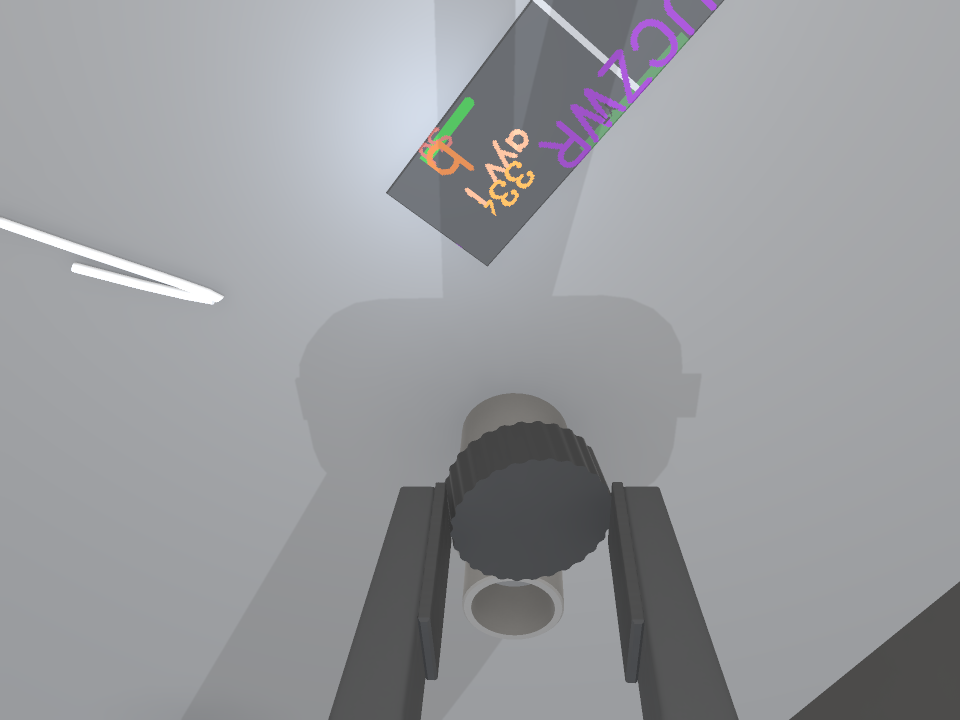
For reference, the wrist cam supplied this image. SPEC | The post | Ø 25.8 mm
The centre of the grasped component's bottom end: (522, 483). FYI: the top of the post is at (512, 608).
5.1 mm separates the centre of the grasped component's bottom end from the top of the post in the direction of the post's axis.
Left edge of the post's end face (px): (464, 607)
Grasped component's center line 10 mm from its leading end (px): (531, 517)
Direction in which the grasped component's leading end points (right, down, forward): [-0.14, -0.53, 0.83]
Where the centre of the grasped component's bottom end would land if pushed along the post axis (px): (522, 467)
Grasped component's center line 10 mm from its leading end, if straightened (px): (522, 518)
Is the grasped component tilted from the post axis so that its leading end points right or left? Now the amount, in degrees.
Left, 11°
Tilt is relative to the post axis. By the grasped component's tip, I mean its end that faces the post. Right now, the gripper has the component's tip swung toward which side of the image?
Left
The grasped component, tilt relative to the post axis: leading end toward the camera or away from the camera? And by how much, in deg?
Away, 1°
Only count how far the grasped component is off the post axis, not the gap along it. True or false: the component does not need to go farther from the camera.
False
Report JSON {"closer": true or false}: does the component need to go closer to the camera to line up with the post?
{"closer": false}
